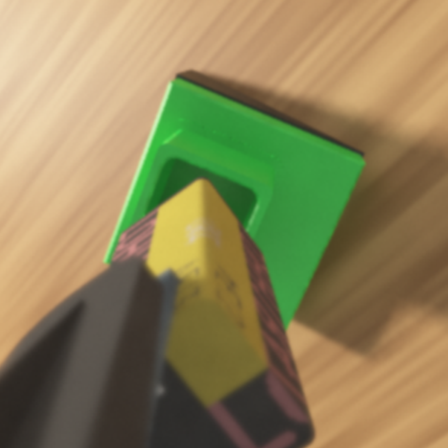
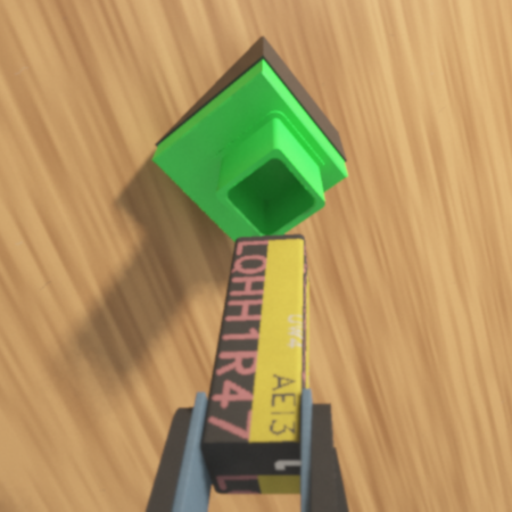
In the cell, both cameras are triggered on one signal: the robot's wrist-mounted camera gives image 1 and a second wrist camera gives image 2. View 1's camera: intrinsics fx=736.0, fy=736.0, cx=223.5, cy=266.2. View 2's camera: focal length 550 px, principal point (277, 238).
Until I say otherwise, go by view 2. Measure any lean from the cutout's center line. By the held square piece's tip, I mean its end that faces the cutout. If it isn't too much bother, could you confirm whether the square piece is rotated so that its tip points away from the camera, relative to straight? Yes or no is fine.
No
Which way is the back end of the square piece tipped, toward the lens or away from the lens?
Away from the lens
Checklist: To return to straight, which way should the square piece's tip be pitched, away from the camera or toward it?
The tip should be pitched 6° away from the camera.
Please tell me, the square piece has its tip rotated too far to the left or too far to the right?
Too far to the right.
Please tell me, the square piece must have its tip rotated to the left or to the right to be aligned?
To the left.
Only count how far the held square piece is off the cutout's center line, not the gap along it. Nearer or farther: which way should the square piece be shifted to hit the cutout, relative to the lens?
Nearer
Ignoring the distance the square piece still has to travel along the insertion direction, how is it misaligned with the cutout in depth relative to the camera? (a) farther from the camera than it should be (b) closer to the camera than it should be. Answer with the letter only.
a
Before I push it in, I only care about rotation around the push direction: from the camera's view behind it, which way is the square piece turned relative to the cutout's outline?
Clockwise
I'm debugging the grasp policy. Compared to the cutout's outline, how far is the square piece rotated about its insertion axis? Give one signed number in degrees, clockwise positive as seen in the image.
32°
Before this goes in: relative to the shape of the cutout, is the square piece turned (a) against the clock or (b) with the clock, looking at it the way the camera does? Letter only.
b
